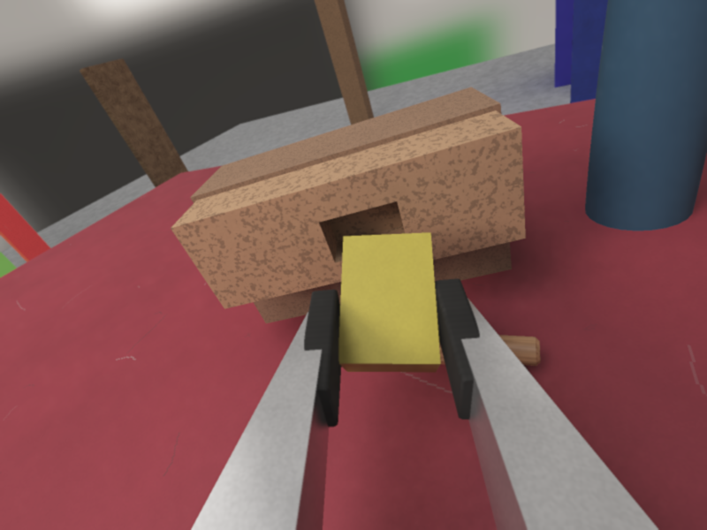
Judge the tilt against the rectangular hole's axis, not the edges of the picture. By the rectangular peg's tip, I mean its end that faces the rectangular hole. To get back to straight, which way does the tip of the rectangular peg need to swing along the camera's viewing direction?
Away from the camera
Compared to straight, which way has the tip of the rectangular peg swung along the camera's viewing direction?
Toward the camera
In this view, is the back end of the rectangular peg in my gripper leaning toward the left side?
Yes
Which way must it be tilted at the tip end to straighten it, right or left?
left
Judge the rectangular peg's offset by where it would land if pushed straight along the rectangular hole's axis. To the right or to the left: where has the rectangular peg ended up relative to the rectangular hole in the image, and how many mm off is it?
To the right, 7.7 mm
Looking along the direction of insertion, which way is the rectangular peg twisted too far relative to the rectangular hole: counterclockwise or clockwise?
clockwise
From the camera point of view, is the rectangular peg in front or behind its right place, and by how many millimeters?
In front, 3.5 mm
